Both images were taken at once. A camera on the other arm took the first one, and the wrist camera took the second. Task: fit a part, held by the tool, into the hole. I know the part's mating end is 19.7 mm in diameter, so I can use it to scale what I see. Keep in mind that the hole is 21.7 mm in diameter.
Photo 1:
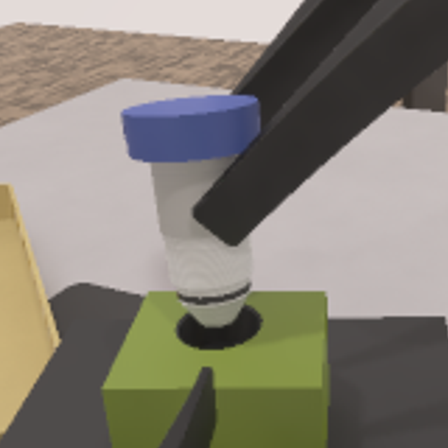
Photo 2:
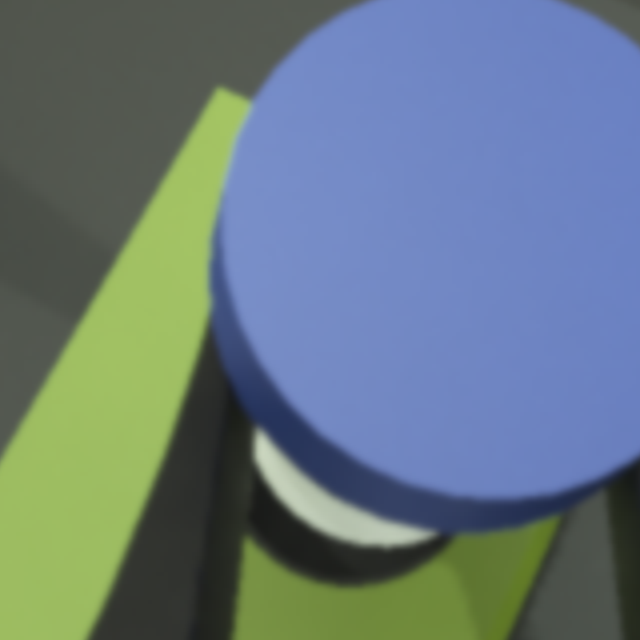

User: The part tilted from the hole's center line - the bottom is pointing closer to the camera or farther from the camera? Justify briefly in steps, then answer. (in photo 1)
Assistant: If it were straight, the part would be seen about 57° from end-on
It's seen about 66° from end-on
Its top leans 66 - 57 = 9° farther from the camera, so its bottom points closer to the camera
Final answer: Closer

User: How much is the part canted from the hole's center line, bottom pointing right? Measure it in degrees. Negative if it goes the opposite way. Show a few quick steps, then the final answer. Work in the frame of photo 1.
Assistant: Bottom at [218, 318]
50 mm back along its center line: [195, 138]
If it were straight, that would be at [202, 146]
The difference has a component of 6.1 px left
At about 4.11 px/mm, that's 6.1 / 4.11 = 1.5 mm
Its top leans asin(1.5 / 50) = 2° that way, so its bottom points right
Final answer: 2

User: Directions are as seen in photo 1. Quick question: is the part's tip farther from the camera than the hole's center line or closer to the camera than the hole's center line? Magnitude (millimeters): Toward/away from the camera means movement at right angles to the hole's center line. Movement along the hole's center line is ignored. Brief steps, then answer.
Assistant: Photo 1: bottom at [218, 318], hole at [219, 324]
Photo 2: bottom at [358, 439], hole at [354, 444]
Let g be the gap along the axis, d the offset away from photo 1's camera, and s the offset to the right in photo 1
s ≈ -0.1 mm
In photo 1 it looks 1.6 mm out along the axis: 0.83 g + 0.55 d = 1.6
In photo 2 it looks 0.4 mm across the axis (right is positive): 0.93 d - 0.38 s = 0.4
Solving: g = 1.7 mm, d = 0.4 mm
Final answer: 0.4 mm farther
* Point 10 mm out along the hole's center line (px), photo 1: [216, 293]
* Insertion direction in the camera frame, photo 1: [0.00, 0.91, 0.41]
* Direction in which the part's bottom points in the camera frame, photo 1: [0.06, 0.96, 0.27]
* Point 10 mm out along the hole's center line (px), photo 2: [350, 415]
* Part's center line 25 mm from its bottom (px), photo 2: [403, 363]
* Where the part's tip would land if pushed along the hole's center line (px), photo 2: [359, 444]
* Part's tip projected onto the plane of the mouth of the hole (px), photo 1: [218, 323]

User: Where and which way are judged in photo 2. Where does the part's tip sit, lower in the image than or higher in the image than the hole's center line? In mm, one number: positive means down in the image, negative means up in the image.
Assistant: 0.0

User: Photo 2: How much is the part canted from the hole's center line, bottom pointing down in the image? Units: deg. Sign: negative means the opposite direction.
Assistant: -1

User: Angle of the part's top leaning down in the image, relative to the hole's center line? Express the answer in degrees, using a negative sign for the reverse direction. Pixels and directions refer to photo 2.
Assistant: 1
